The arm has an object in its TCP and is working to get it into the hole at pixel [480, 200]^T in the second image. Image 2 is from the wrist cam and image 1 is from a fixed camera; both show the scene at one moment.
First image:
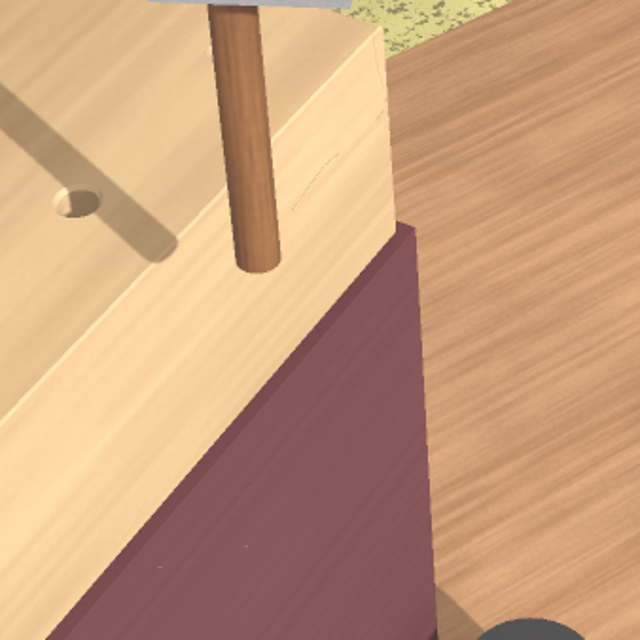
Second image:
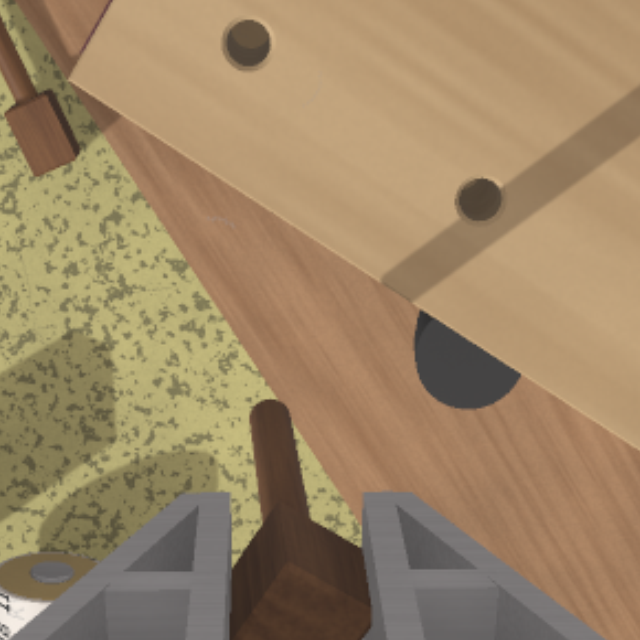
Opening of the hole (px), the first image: (77, 200)
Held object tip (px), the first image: (258, 258)
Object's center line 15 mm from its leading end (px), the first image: (245, 136)
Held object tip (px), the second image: (269, 418)
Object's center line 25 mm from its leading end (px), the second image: (284, 506)
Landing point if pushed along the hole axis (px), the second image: (270, 387)
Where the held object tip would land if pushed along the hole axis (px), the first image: (268, 338)
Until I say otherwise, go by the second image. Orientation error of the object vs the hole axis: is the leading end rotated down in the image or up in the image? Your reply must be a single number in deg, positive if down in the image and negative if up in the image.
-1
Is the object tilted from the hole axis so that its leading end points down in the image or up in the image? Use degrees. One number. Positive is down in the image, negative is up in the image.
-1
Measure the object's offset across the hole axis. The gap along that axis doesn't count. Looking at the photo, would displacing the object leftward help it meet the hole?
No
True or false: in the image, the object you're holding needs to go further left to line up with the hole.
False
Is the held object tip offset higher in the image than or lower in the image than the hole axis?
Lower
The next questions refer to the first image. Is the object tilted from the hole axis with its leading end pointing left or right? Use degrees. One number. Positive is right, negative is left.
-1
